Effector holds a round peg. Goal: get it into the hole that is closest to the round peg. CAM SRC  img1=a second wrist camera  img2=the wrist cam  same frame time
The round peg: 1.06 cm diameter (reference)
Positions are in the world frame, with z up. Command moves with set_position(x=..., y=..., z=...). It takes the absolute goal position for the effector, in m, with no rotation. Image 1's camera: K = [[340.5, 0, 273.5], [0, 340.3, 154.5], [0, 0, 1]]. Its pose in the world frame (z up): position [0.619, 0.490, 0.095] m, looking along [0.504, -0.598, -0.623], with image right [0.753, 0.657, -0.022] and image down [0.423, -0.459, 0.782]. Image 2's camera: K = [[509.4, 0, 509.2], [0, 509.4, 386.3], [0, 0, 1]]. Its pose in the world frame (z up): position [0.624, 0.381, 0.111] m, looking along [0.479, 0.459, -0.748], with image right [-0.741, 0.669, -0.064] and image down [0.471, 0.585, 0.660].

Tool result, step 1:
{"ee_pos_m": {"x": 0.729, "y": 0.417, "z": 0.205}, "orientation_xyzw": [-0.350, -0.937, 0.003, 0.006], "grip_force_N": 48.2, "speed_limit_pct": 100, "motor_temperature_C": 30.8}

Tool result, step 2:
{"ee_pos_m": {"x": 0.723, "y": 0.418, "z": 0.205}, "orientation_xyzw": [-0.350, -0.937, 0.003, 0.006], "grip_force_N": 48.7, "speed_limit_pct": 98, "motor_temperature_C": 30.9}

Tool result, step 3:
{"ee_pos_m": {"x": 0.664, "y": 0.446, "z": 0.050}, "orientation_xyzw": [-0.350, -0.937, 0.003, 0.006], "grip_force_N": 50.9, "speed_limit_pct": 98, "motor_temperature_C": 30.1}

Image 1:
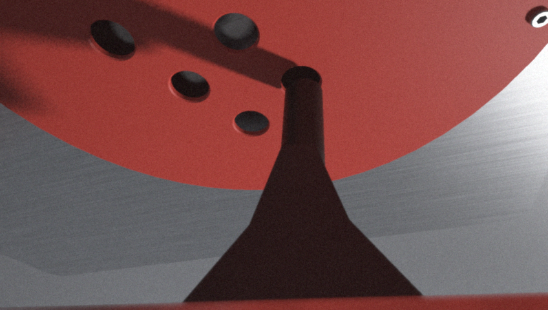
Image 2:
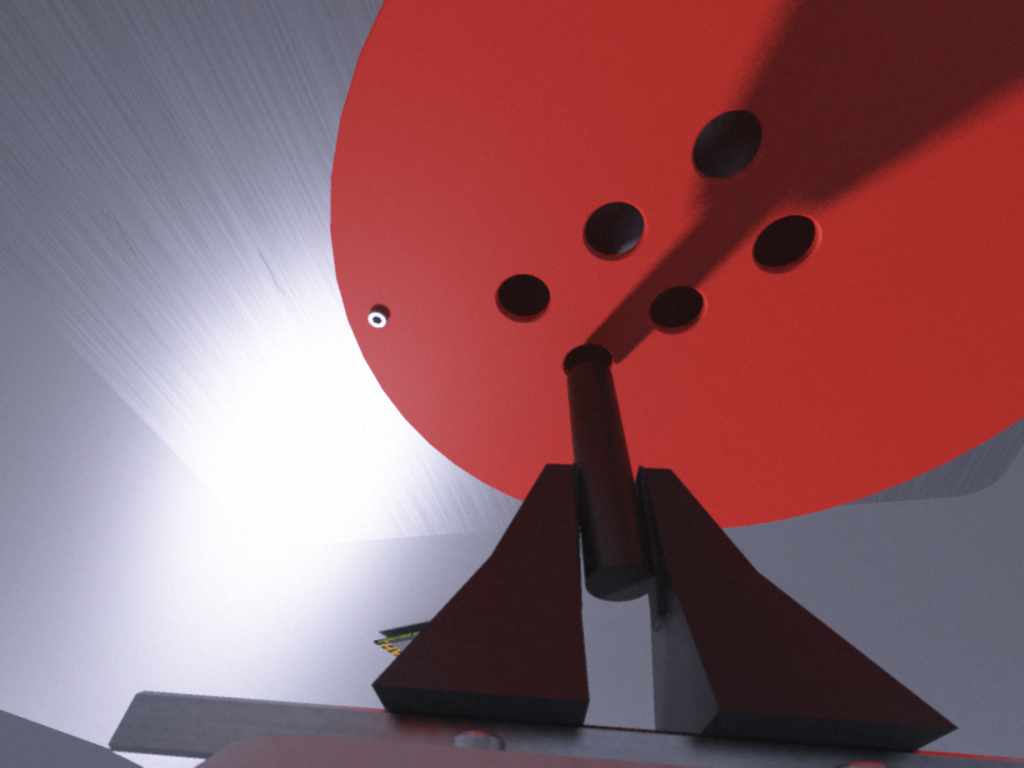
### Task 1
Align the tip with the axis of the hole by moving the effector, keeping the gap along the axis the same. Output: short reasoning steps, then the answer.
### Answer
Now at {"x": 0.664, "y": 0.446, "z": 0.050}
Move by {"x": 0.000, "y": -0.001, "z": 0.000}
x: 0.664 + 0.000 = 0.664
y: 0.446 - 0.001 = 0.445
z: 0.050 + 0.000 = 0.050
=> set_position(x=0.664, y=0.445, z=0.050)
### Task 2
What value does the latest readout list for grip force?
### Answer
50.9 N
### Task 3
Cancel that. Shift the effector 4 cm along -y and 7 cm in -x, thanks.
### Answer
set_position(x=0.594, y=0.406, z=0.050)
